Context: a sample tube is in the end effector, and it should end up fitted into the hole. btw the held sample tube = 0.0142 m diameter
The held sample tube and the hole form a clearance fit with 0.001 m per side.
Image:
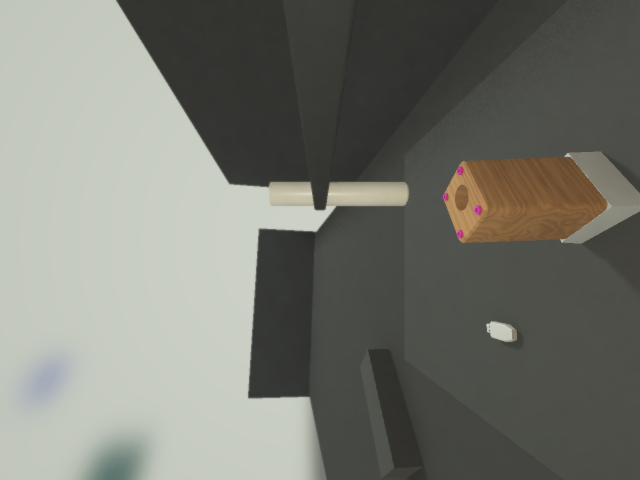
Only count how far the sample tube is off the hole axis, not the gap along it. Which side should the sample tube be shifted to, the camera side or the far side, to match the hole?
The far side, 5.5 mm.
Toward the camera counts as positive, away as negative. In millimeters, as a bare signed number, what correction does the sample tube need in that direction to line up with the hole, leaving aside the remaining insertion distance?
-5.5
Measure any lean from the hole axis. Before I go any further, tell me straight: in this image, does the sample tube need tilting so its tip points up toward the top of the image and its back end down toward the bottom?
Yes
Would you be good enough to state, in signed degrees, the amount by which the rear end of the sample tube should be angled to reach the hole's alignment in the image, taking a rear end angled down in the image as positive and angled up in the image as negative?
+2°
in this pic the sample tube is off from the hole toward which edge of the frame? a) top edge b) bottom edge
a
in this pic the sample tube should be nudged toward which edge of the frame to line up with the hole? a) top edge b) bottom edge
b
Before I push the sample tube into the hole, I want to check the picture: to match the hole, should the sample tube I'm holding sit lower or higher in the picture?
lower
